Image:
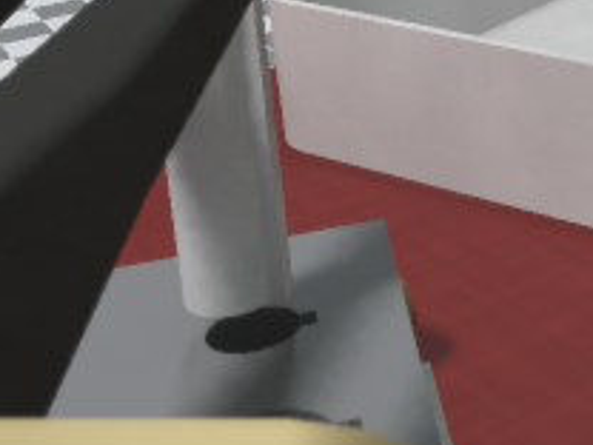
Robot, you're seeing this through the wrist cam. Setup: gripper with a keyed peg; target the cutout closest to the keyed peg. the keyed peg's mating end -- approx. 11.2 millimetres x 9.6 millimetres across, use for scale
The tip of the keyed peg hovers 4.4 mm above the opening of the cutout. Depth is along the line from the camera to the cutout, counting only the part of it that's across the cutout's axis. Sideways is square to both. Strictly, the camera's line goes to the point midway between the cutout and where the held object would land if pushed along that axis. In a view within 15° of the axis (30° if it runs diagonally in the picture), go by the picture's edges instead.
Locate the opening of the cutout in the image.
(253, 329)
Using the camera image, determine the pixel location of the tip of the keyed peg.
(231, 293)
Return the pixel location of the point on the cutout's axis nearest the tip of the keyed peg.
(248, 293)
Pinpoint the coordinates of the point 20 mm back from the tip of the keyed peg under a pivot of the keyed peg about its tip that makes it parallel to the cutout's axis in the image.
(206, 123)
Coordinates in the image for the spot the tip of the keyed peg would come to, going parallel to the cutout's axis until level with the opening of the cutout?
(236, 329)
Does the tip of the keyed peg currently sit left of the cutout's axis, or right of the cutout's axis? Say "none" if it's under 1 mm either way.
Left
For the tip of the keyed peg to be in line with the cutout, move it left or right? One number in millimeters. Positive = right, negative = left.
1.8
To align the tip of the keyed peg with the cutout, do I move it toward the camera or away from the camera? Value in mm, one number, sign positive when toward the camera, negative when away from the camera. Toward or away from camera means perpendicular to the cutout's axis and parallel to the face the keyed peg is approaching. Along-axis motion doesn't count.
0.8
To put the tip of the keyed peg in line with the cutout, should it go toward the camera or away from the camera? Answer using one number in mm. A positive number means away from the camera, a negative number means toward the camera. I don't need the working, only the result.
-0.8
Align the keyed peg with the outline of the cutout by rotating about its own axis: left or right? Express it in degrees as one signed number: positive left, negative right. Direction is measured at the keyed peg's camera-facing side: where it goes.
-20.6
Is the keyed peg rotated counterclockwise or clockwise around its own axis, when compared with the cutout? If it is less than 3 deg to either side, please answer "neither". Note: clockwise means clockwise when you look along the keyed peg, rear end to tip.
Clockwise
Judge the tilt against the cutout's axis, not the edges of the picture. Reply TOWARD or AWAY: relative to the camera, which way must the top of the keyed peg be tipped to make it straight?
AWAY
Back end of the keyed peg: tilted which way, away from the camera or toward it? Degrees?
Toward the camera, 3.0°
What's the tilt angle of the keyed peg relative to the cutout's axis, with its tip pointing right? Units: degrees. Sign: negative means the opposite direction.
-1.0
